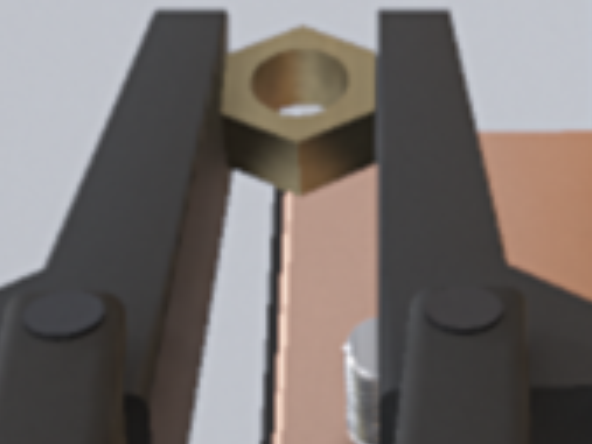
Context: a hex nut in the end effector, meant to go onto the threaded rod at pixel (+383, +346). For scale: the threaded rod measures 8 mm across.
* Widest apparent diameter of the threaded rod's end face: 75 px
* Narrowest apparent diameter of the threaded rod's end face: 63 px
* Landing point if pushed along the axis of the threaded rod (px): (314, 353)
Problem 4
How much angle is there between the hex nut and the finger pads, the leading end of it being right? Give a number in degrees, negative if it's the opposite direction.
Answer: 1.0
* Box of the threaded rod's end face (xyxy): [346, 315, 421, 378]
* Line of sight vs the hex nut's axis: 46.1°
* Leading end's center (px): (303, 138)
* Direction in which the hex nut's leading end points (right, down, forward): [-0.02, 0.76, 0.65]
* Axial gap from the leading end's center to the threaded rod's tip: 3.3 cm
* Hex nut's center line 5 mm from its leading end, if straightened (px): (301, 100)
